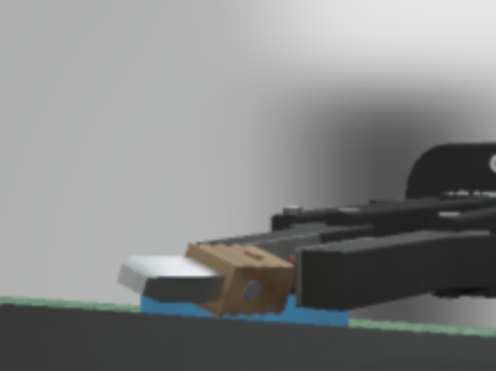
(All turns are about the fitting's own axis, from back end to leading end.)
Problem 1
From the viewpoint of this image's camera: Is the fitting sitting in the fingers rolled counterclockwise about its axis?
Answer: no
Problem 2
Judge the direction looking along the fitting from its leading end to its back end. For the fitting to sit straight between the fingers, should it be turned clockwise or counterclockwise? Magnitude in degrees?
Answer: 18.2° counterclockwise
